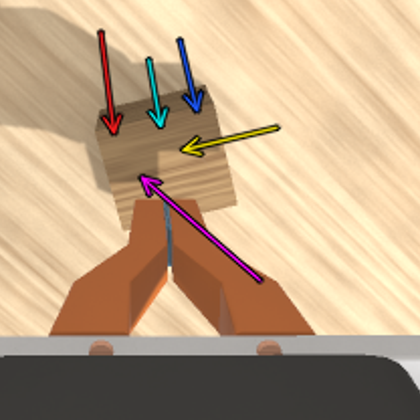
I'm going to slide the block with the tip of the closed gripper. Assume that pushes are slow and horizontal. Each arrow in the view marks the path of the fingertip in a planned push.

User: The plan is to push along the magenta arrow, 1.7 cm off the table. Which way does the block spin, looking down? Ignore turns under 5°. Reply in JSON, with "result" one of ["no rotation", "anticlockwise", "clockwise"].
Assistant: {"result": "clockwise"}
